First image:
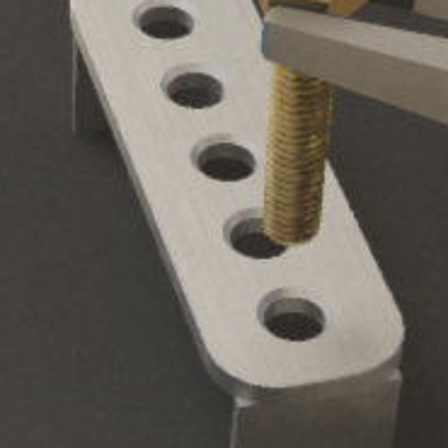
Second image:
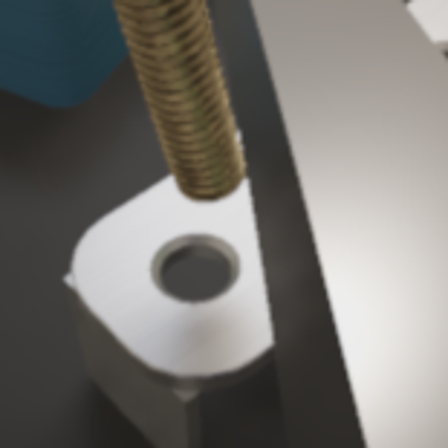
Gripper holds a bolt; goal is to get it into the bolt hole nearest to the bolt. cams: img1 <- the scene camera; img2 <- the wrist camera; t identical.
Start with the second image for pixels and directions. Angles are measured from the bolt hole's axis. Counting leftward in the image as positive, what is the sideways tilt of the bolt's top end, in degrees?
9°

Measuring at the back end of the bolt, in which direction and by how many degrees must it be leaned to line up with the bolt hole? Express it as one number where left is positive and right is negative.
-9°

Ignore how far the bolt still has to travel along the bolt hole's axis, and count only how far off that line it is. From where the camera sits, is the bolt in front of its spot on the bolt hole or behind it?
behind

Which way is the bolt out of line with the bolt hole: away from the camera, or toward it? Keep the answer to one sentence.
It is out of line away from the camera.

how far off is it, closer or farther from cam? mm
farther, 4 mm

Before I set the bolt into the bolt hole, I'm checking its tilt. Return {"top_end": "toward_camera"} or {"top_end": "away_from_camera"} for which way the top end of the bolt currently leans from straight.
{"top_end": "toward_camera"}

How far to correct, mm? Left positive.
3 mm

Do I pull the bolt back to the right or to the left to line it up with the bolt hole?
left
